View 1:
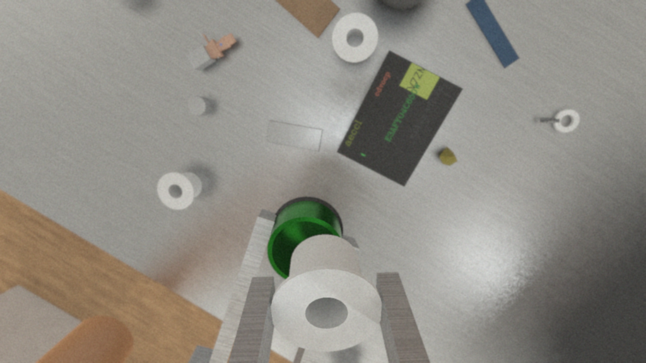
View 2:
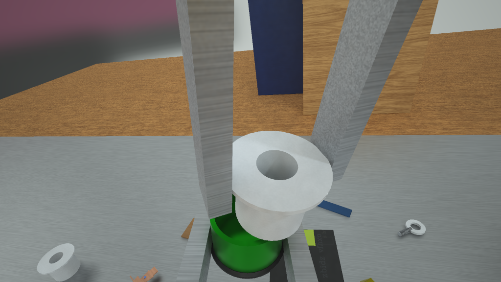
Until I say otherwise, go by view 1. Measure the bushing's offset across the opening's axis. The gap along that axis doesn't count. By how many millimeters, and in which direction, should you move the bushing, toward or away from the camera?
3.8 mm toward the camera

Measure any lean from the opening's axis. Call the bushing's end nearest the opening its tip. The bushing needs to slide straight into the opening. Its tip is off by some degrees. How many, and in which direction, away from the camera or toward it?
7 degrees, toward the camera.

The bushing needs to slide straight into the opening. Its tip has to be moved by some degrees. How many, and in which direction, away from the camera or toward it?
7 degrees, away from the camera.

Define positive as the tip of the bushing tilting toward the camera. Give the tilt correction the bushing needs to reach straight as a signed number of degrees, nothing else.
-7

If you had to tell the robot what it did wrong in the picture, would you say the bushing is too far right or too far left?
I'd say it's too far right.

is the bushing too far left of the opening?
no
